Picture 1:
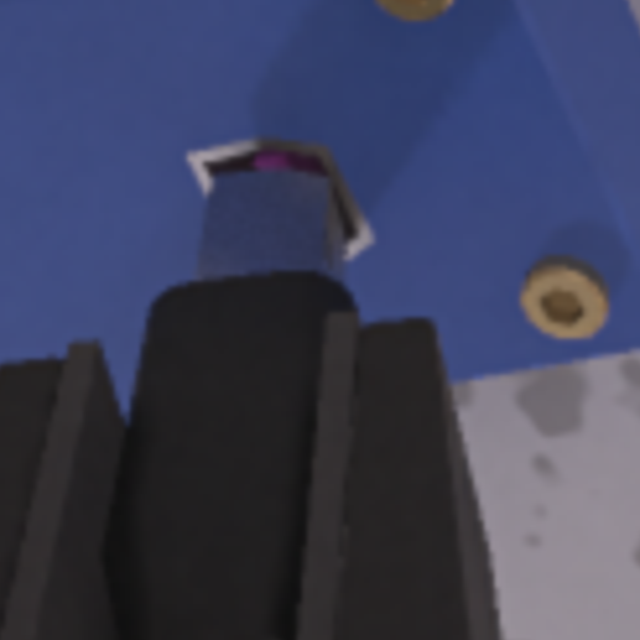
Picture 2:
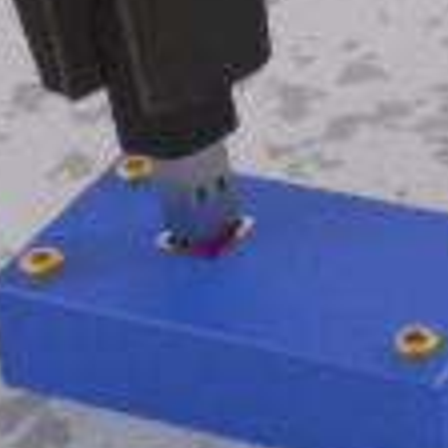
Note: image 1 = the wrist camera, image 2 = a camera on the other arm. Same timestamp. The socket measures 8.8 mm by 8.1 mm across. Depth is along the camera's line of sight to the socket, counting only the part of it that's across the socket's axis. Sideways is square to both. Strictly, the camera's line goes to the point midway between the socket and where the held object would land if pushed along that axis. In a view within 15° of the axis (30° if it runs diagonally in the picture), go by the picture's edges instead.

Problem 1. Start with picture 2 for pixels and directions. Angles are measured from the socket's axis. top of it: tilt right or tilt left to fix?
right
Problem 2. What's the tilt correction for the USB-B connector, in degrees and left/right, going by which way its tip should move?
4° left
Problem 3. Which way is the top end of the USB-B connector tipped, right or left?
It's tipped left.
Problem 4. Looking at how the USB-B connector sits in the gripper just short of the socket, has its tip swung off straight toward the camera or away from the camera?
Its tip has swung 12° toward the camera.
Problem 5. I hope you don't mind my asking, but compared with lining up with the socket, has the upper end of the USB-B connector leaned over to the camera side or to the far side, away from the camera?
Far side
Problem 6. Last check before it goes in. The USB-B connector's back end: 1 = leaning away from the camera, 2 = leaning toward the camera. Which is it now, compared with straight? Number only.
1
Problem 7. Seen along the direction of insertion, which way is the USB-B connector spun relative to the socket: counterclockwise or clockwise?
It's spun clockwise.
